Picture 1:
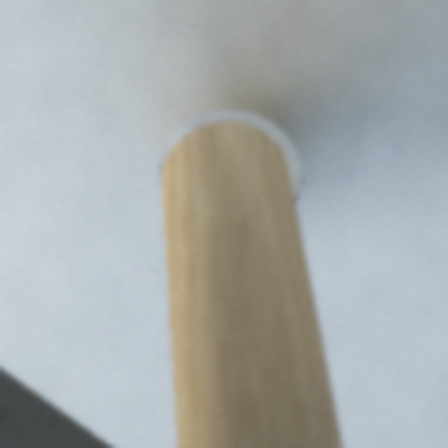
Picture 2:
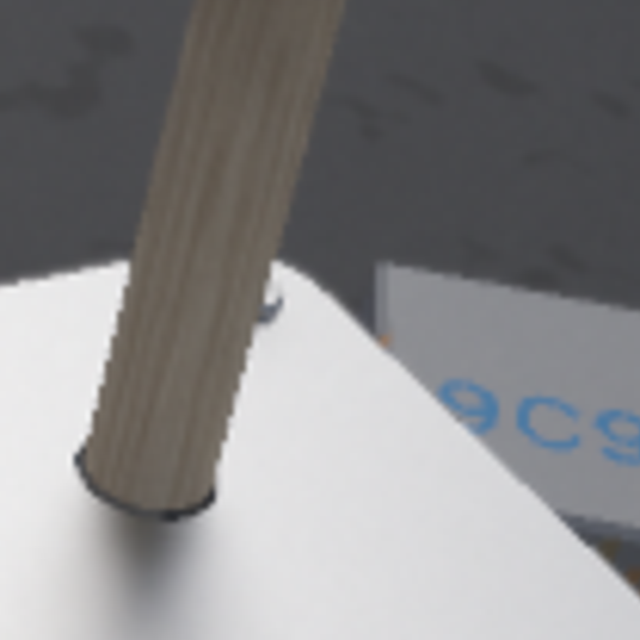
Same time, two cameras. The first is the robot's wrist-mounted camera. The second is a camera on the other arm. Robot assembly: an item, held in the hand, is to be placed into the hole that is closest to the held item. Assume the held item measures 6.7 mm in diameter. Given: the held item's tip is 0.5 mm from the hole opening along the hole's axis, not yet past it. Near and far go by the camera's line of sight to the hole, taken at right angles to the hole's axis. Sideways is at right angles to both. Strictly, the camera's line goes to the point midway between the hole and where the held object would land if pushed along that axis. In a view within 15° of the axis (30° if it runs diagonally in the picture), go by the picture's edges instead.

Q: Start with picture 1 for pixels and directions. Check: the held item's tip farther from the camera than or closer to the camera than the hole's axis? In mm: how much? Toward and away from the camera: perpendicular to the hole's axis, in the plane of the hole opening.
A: 0.1 mm farther

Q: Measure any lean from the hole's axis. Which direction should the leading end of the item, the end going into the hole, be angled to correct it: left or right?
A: right

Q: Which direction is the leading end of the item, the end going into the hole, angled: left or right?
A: left

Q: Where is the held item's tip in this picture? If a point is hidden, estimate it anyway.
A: (225, 181)

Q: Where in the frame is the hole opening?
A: (231, 177)

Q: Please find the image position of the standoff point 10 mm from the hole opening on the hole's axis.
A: (222, 258)

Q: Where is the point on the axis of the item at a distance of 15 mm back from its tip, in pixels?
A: (242, 309)

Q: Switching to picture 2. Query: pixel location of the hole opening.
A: (146, 475)

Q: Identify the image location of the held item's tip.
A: (149, 465)

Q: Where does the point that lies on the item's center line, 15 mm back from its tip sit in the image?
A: (208, 237)

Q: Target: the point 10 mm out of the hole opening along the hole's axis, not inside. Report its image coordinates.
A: (190, 315)

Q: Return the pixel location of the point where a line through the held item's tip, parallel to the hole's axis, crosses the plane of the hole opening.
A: (147, 472)

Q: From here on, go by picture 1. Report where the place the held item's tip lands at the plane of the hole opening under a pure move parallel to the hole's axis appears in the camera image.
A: (226, 177)
